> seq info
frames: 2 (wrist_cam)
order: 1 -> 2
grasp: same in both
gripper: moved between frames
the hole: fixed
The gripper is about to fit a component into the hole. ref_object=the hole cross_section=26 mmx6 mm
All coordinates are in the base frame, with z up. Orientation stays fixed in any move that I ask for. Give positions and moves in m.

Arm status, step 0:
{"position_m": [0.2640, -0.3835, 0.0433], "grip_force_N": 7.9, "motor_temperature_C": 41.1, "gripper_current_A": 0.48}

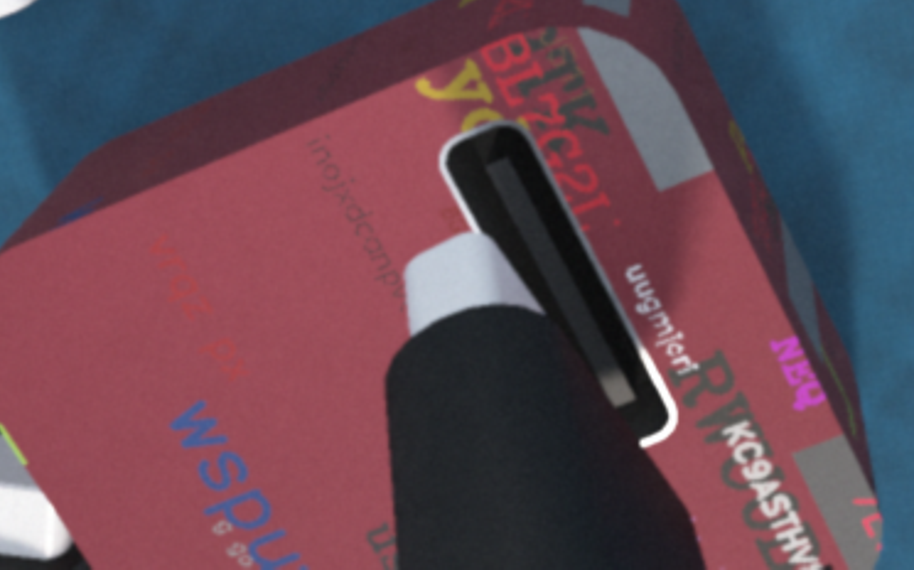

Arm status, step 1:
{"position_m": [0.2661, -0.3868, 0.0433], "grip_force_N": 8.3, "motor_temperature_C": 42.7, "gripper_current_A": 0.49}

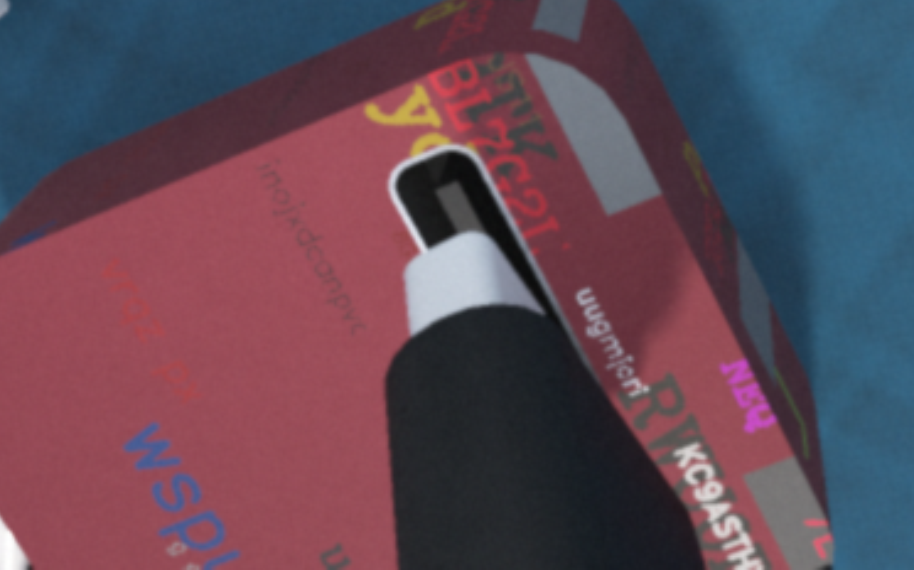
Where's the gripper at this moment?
[0.2661, -0.3868, 0.0433]
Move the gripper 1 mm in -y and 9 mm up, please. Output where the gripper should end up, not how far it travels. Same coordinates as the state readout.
[0.2661, -0.3878, 0.0523]
